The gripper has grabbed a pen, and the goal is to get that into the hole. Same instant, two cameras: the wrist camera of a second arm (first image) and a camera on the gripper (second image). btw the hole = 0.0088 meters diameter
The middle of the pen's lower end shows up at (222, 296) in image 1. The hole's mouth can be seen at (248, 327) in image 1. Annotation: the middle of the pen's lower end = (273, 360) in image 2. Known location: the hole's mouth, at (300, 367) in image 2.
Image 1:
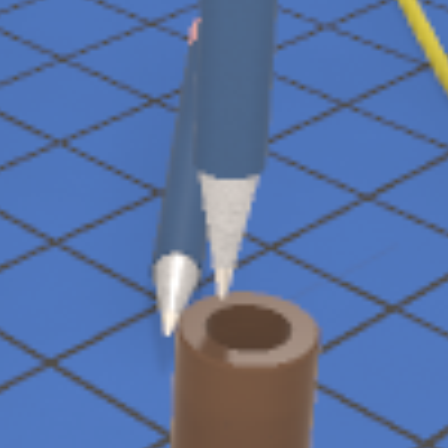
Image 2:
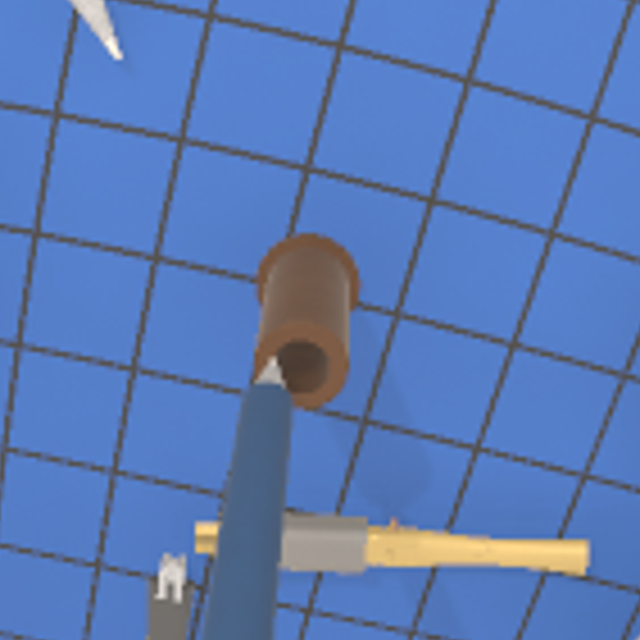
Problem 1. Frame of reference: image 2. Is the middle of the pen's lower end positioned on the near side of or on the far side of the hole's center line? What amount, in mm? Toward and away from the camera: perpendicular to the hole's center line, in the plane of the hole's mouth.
1.4 mm to the near side
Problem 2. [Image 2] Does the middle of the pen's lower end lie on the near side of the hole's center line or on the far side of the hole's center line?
near side
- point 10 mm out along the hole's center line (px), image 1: (254, 242)
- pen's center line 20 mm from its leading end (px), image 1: (231, 123)
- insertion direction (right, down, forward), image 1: [0.01, 0.88, 0.48]
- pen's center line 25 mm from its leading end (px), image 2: (263, 436)
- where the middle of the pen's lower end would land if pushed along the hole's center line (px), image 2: (274, 356)
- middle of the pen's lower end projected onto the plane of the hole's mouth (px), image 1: (221, 307)
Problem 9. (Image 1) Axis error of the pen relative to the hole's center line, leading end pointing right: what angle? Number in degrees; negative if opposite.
0
